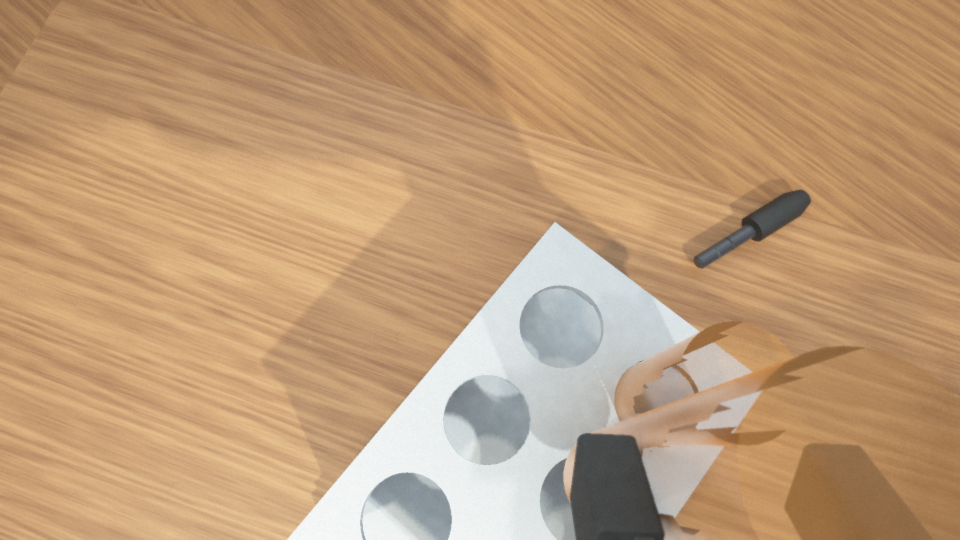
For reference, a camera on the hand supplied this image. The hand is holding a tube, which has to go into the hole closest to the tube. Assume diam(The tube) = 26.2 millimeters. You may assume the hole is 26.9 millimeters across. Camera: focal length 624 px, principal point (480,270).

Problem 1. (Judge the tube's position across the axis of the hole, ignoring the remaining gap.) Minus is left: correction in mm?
-4.1 mm

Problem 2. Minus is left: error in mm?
4.1 mm

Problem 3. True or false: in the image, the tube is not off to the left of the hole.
True

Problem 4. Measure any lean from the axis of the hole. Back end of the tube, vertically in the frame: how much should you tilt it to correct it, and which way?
3°, down

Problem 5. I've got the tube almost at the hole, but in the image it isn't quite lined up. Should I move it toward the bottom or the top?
bottom
